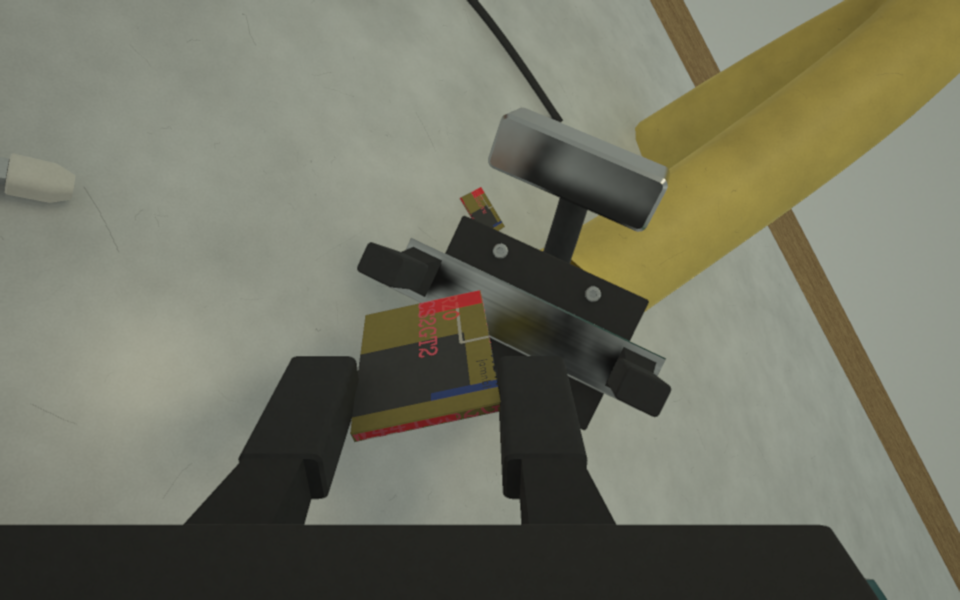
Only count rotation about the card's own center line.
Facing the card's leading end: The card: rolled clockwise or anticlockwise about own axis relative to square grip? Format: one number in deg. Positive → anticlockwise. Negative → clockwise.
-11

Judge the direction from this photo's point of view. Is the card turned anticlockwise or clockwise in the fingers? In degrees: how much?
11° anticlockwise

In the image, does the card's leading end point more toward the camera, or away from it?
Away

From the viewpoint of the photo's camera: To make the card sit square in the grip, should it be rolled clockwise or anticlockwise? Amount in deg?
11° clockwise
